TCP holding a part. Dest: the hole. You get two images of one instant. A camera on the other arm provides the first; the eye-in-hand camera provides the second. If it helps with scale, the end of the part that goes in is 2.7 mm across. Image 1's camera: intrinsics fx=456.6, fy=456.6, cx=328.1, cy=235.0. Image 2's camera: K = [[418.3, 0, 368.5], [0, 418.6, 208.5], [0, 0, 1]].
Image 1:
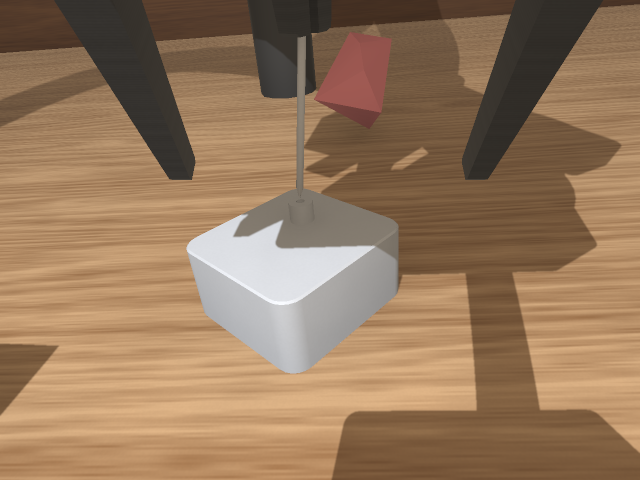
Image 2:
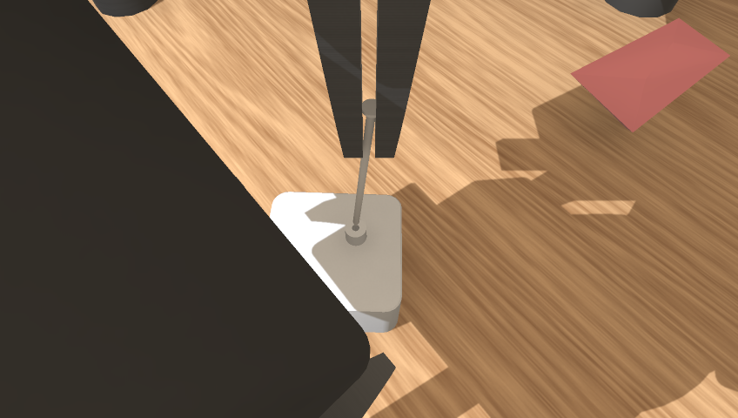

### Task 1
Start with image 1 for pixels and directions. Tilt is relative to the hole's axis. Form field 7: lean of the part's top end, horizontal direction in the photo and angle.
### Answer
Right, 7°
